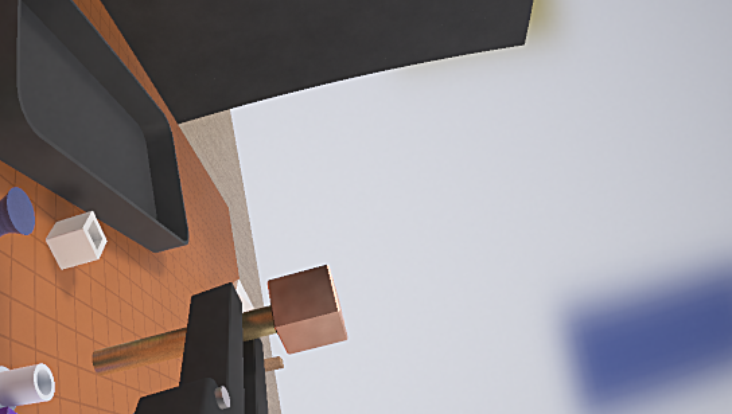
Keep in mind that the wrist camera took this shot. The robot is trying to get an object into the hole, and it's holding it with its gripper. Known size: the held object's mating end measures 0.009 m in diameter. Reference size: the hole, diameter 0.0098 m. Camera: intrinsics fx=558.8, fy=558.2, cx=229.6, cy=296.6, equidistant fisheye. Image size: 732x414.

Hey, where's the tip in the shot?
(98, 363)
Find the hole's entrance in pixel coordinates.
(44, 382)
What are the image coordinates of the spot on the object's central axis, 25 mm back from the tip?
(165, 346)
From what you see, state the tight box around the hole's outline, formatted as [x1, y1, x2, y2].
[36, 368, 51, 395]
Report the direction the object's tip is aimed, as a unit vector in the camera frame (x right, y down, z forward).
[-0.94, 0.25, 0.21]
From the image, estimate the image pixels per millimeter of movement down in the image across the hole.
2.8
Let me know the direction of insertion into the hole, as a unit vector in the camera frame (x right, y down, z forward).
[-0.95, 0.22, 0.21]
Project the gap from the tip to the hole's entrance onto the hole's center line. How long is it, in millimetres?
24.6 mm
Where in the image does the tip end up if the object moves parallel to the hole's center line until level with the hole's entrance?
(39, 374)
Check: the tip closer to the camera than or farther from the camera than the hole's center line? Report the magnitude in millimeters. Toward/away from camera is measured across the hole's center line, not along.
2.5 mm closer
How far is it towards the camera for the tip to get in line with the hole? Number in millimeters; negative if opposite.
-2.5
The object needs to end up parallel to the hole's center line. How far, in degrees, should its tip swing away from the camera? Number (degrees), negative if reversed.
-1
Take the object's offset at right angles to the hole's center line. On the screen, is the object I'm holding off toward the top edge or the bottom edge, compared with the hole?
top
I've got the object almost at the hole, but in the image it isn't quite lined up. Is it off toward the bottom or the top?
top
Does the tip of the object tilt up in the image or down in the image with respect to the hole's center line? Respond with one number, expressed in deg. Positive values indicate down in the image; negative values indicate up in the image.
+2
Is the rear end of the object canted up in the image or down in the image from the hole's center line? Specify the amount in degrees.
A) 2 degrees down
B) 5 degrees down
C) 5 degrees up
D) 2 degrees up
D
